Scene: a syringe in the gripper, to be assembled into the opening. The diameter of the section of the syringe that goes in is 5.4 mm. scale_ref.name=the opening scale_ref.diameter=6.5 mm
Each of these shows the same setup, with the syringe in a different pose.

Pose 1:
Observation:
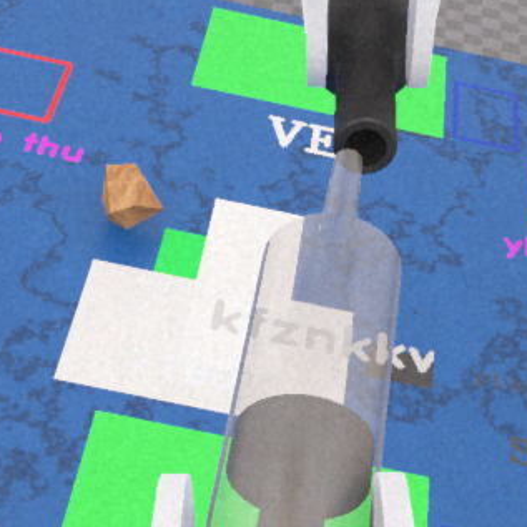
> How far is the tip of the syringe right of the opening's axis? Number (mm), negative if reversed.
-2.5
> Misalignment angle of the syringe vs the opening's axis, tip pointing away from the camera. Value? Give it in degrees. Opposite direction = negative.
-5
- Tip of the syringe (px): [348, 161]

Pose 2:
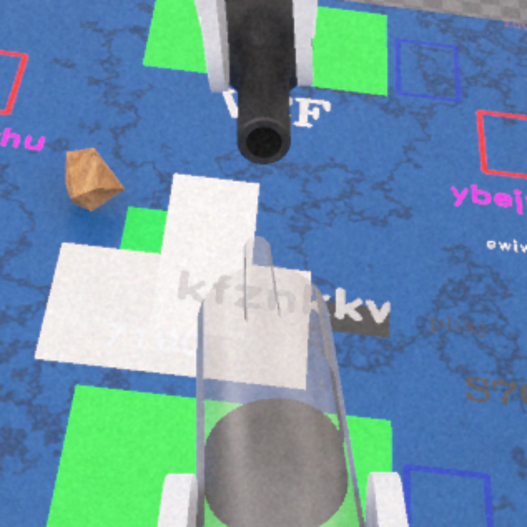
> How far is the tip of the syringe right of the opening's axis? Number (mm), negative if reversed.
-1.1
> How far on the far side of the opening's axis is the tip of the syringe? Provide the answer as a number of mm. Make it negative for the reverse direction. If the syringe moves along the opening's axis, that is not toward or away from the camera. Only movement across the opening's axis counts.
-0.3
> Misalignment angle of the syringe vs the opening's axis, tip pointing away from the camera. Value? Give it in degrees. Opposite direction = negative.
12
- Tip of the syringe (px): [256, 248]

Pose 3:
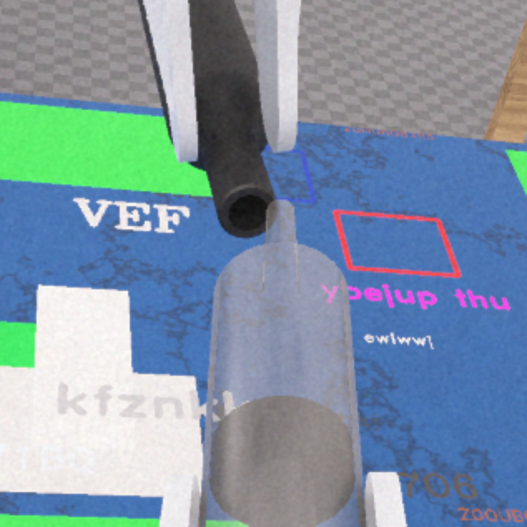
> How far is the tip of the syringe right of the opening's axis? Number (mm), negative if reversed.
4.9
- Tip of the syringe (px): [280, 211]

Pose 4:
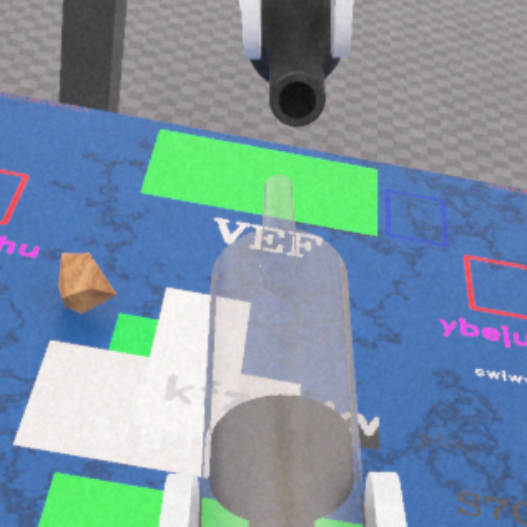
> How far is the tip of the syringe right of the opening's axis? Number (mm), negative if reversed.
-3.4
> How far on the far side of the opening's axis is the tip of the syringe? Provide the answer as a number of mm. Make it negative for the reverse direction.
2.9
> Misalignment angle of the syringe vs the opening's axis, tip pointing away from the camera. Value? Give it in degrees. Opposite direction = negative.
-9
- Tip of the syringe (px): [278, 186]

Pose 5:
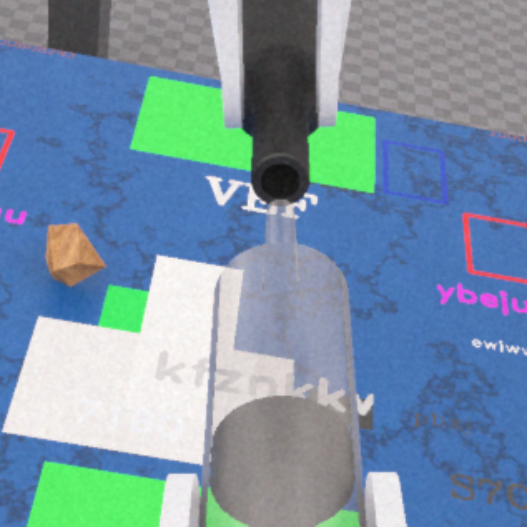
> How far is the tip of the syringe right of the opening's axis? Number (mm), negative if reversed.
0.0
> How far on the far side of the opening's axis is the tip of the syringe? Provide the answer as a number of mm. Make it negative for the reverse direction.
0.0
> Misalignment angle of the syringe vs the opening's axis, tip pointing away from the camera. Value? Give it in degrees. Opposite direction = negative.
0
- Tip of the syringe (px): [280, 211]

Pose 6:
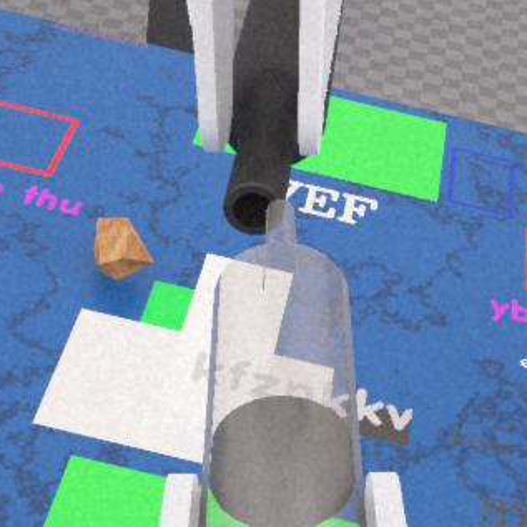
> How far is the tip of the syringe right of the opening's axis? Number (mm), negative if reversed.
4.4
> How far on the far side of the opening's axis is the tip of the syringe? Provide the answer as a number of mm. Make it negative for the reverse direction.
-1.6
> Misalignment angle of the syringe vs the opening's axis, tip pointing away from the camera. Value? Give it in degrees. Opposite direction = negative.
2
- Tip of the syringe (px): [280, 211]

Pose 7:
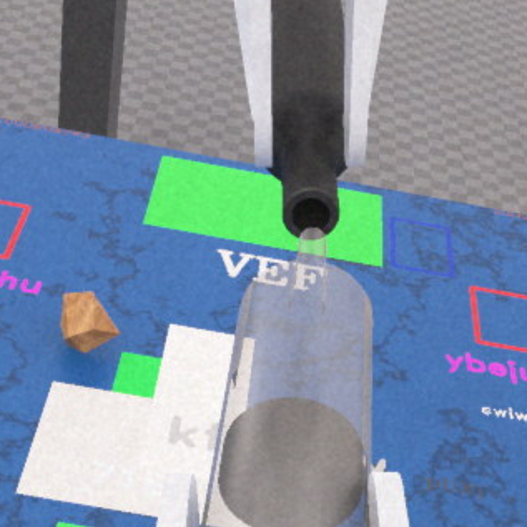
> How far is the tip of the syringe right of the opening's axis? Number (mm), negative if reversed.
0.2
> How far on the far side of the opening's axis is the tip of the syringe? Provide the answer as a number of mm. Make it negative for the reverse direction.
-0.2
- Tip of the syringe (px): [313, 239]

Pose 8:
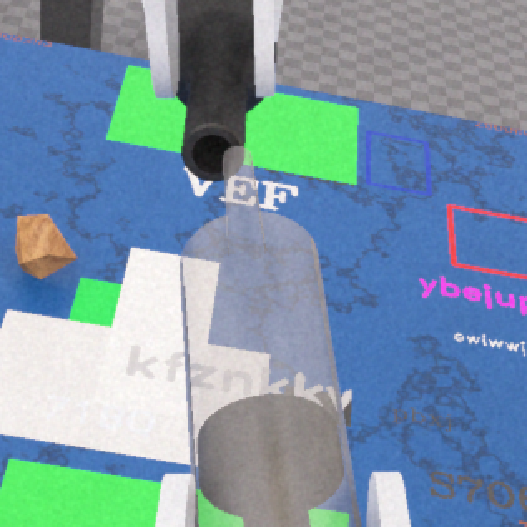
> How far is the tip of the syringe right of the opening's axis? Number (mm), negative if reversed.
3.7
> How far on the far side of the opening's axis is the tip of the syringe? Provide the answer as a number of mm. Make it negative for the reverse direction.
-0.3
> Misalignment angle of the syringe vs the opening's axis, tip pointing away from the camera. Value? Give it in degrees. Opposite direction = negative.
-8
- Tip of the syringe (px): [237, 158]
